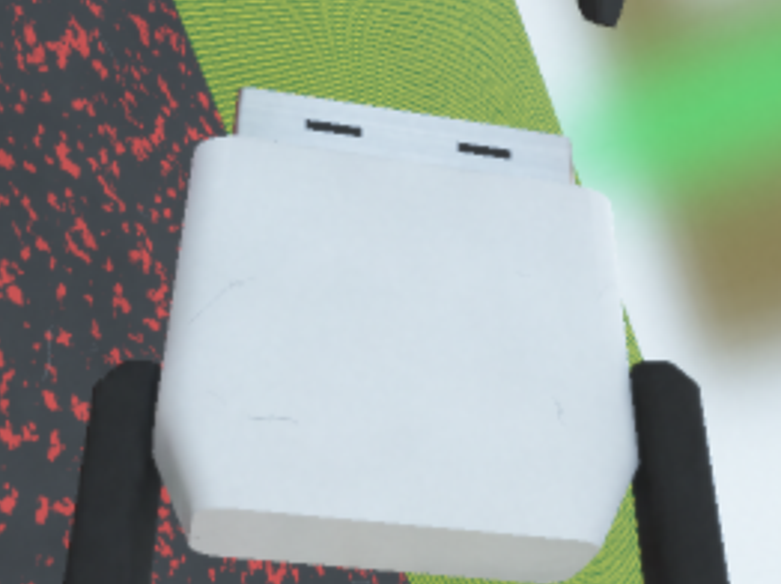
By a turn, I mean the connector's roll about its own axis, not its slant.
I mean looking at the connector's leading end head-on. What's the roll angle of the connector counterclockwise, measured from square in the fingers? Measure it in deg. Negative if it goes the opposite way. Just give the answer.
12

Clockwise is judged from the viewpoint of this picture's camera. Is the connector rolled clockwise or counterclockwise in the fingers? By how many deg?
Clockwise, 12°

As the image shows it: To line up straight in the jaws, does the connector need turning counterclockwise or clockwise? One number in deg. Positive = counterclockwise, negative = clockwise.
12
